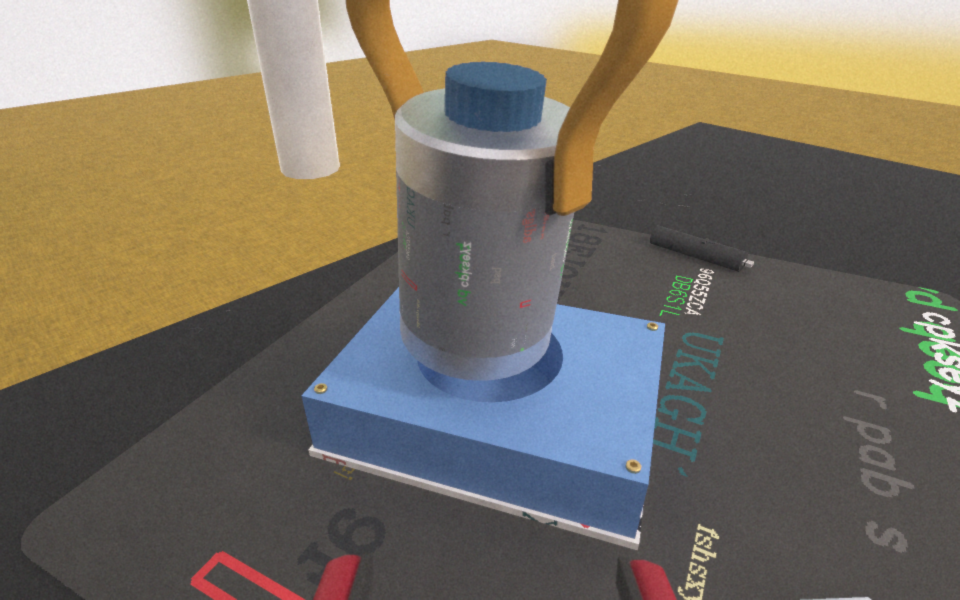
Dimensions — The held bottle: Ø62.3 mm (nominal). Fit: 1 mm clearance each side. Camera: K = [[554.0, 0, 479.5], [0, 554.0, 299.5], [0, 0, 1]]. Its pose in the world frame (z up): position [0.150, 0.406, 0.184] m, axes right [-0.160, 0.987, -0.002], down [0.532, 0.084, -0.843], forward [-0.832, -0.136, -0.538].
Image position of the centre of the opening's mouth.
(489, 351)
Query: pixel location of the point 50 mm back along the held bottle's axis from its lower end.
(483, 225)
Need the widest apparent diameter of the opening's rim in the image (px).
146 px
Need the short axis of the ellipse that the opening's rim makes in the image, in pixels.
90 px
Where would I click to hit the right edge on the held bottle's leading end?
(544, 334)
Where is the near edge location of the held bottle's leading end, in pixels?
(473, 380)
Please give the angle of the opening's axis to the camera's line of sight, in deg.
52 degrees
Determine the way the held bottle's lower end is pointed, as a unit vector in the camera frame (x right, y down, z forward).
[-0.07, 0.80, 0.60]
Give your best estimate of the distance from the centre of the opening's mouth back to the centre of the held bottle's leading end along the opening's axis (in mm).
16 mm
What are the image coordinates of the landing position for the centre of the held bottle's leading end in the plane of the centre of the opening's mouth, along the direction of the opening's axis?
(475, 359)
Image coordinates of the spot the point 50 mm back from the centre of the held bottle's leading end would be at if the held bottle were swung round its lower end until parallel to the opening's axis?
(474, 220)
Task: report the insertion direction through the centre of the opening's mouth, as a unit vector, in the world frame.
[0.00, 0.00, -1.00]
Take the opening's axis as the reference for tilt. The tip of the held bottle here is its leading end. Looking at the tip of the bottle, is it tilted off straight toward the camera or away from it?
Away
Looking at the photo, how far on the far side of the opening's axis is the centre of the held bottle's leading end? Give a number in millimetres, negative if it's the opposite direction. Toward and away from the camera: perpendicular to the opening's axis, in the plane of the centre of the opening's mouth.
-5
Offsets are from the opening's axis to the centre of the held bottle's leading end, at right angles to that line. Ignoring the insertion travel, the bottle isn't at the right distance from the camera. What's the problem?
It's too close to the camera.
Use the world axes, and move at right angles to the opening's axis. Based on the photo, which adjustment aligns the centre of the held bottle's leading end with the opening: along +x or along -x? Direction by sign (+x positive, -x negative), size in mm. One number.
-6
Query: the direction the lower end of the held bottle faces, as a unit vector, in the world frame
[-0.07, -0.08, -0.99]
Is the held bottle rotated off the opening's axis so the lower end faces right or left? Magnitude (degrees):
Left, 4 degrees
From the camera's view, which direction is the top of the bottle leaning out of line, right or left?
Right
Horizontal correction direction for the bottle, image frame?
right
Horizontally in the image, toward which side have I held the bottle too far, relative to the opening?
The left.
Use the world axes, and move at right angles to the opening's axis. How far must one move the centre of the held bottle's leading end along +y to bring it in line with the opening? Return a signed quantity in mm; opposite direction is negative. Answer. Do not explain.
5
